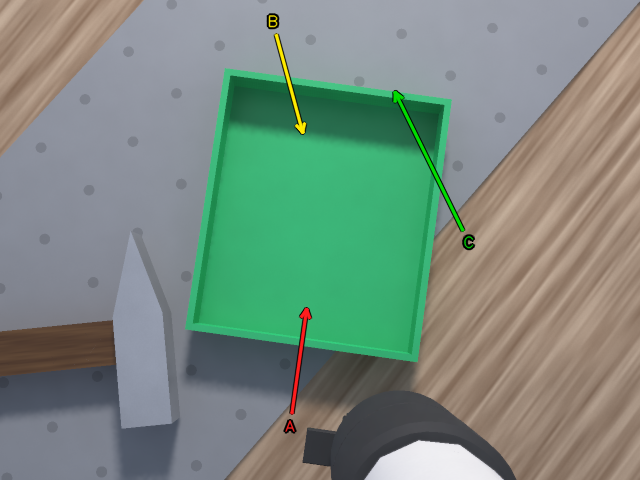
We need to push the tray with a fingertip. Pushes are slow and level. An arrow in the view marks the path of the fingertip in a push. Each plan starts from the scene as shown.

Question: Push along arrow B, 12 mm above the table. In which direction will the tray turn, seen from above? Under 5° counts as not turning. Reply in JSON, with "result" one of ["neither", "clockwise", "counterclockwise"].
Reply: {"result": "neither"}

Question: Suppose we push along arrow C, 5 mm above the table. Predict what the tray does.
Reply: It slides, and turns counterclockwise by about 20° (seen from above).
